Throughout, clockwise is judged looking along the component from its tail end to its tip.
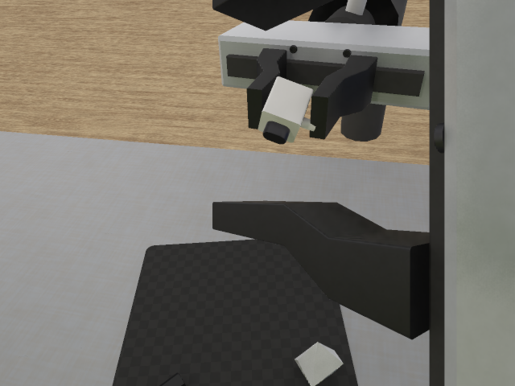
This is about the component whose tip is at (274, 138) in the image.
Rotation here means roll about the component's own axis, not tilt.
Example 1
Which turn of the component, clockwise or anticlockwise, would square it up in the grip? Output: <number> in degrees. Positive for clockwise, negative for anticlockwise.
+19
